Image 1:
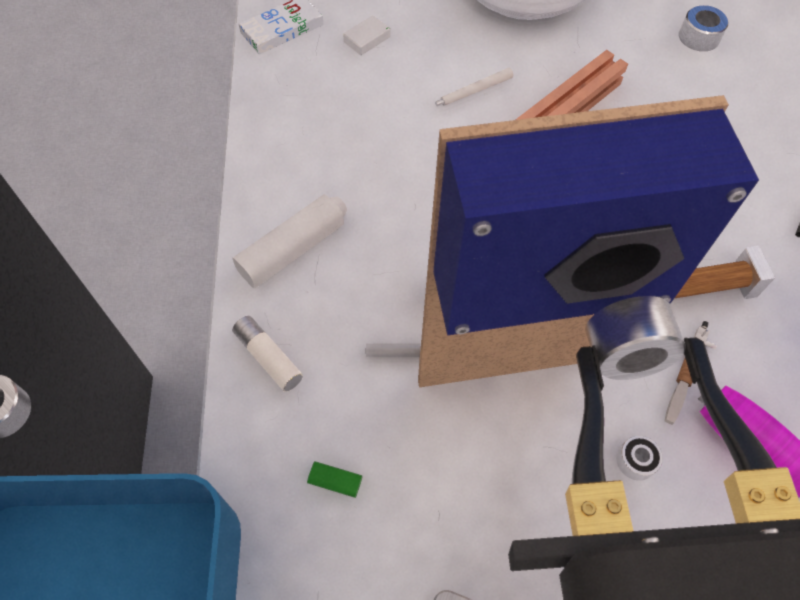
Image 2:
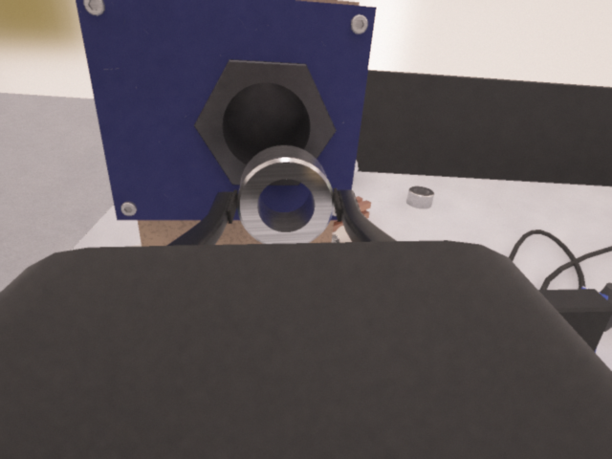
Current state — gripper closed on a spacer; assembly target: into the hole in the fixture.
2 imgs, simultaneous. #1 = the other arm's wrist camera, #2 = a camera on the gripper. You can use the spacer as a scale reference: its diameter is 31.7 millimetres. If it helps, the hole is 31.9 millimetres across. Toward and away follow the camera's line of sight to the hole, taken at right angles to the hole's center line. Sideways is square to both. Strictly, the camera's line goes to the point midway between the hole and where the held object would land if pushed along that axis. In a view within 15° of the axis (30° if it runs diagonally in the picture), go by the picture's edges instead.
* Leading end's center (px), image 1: (627, 320)
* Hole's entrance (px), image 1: (615, 268)
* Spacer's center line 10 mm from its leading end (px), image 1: (635, 343)
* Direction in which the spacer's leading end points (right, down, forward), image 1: [-0.12, -0.83, 0.54]
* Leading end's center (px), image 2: (284, 188)
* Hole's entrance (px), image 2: (267, 128)
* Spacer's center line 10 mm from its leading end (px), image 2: (285, 198)
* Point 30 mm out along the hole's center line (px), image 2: (271, 156)
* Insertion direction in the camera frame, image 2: [-0.13, -0.49, 0.86]
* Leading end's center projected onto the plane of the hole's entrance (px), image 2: (281, 176)
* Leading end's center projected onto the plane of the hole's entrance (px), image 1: (617, 291)
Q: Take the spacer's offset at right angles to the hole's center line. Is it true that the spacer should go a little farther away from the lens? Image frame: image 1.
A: No
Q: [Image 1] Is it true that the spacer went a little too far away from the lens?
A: Yes
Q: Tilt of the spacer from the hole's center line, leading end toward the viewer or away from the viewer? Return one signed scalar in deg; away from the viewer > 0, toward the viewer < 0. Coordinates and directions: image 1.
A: 5.1
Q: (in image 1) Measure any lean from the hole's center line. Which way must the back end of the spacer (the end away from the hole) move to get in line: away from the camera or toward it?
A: Away from the camera
